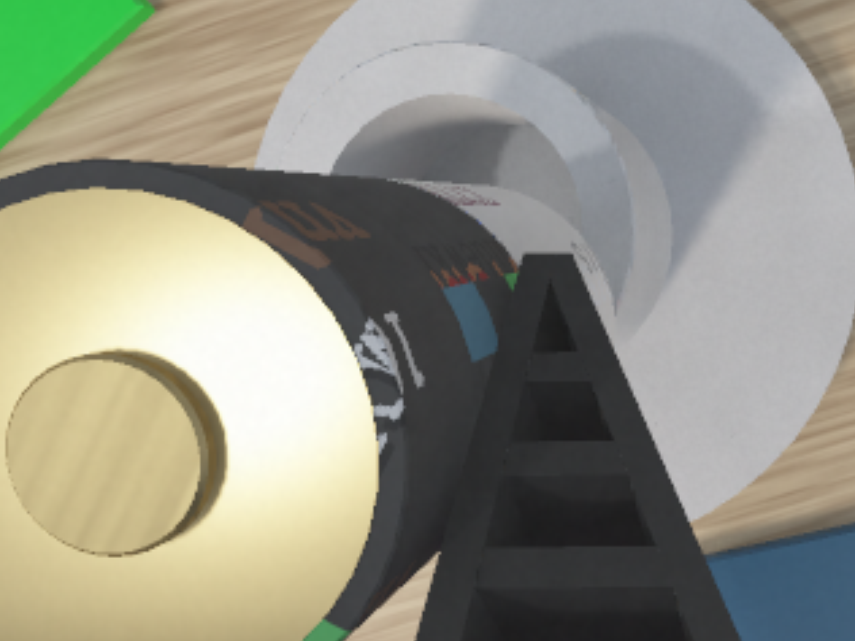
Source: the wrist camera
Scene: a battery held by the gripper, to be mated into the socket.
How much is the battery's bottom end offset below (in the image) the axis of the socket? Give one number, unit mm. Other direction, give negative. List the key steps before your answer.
Tip at (478, 324), socket at (450, 228)
Gap along the axis ≈ 12.0 mm
Pushed straight in, it lands at (509, 318)
Its miss has a component of 92.8 px toward the bottom of the picture
Scale that way ≈ 7.65 px/mm
Offset = 92.8 / 7.65 = 12.1 mm
Answer: 12.1
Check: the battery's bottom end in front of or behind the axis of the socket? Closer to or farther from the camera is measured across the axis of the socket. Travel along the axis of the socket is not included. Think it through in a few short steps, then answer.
Tip at (478, 324), socket at (450, 228)
Gap along the axis ≈ 12.0 mm
Pushed straight in, it lands at (509, 318)
Its miss has a component of 54.1 px toward the viewer
Scale that way ≈ 7.56 px/mm
Offset = 54.1 / 7.56 = 7.2 mm
Answer: in front
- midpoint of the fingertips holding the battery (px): (349, 308)
